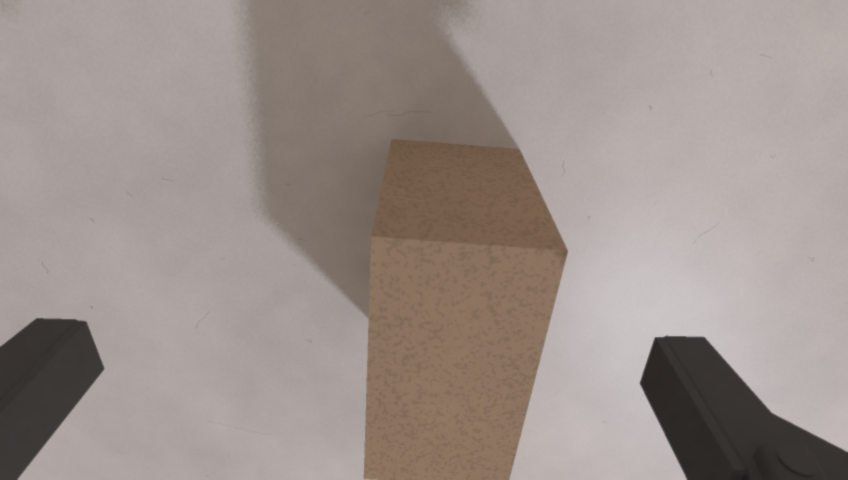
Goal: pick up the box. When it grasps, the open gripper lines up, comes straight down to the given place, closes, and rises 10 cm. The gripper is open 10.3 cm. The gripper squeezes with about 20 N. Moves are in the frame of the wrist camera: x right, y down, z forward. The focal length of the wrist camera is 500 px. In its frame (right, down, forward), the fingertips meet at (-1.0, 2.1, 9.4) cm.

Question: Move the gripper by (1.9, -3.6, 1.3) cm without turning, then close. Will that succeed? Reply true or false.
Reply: false
